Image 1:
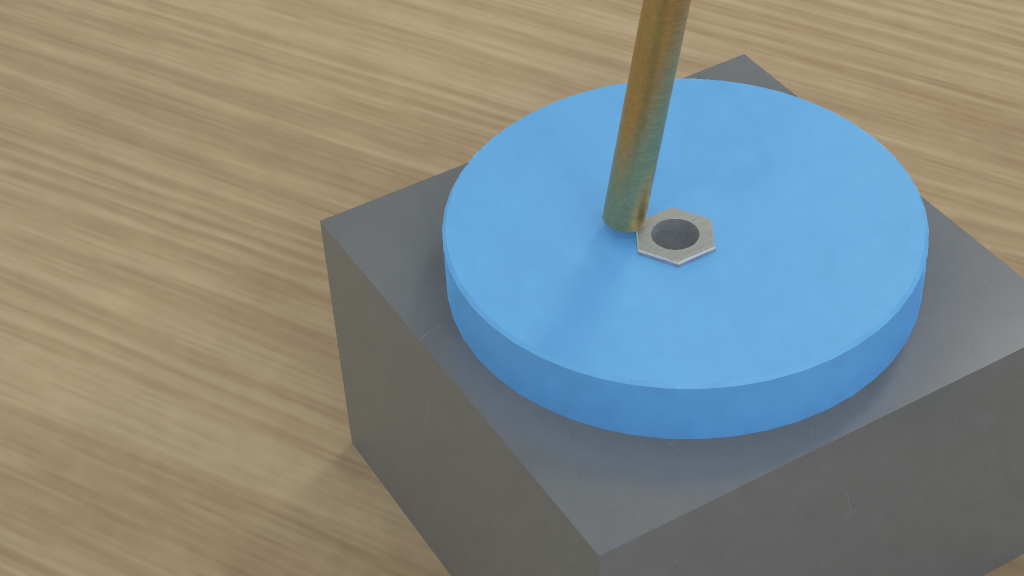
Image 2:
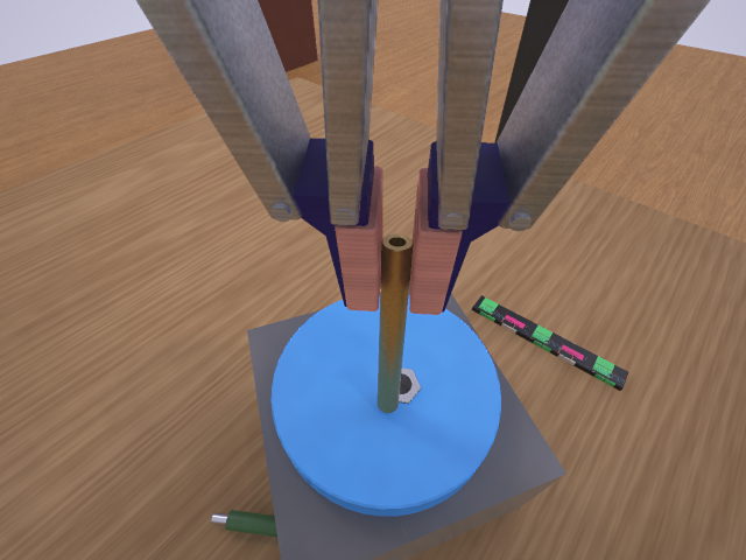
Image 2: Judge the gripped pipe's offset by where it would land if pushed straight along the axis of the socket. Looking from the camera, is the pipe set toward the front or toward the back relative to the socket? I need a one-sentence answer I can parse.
It is set toward the front.
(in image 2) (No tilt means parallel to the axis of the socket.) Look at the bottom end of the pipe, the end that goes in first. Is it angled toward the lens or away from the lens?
toward
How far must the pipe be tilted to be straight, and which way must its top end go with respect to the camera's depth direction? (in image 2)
9 degrees, top end toward the camera
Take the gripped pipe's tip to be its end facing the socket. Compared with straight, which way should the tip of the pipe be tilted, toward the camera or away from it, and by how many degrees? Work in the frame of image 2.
Away from the camera, 9°
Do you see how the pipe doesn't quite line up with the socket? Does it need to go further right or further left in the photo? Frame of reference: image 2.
It needs to go further right.
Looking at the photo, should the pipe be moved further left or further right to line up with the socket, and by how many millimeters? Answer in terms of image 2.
Further right, 5.5 mm
